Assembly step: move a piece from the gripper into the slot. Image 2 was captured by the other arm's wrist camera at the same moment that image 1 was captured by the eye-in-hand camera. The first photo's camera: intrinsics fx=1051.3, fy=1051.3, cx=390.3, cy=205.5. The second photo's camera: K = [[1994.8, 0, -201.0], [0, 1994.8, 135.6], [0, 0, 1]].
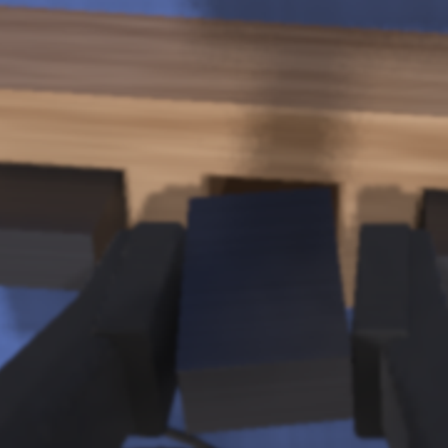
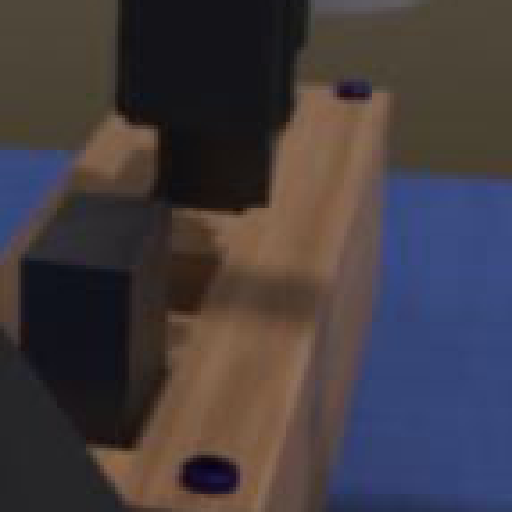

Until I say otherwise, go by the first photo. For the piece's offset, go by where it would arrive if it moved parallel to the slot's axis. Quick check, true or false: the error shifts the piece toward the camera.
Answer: True
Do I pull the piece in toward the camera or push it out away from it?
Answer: Push it out away from the camera, 7.7 mm.
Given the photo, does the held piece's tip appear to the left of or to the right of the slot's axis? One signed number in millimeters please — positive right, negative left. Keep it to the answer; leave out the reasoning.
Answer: -1.4
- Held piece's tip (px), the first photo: (262, 221)
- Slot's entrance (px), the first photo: (273, 211)
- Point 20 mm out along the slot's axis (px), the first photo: (259, 276)
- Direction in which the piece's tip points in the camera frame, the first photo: [-0.12, -0.56, 0.82]
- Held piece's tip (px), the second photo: (226, 165)
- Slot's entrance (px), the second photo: (159, 273)
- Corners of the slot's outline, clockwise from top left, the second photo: (129, 238), (223, 247), (193, 312), (91, 301)
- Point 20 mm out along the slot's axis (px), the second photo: (164, 123)
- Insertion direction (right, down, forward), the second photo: [0.02, 0.96, 0.29]
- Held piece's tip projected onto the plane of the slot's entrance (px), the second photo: (221, 280)
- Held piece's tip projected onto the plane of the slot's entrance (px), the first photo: (273, 174)
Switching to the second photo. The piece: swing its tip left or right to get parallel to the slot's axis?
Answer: Left
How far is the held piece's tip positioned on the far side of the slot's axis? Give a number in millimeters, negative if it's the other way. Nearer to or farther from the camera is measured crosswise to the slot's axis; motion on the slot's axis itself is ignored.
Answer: -1.2
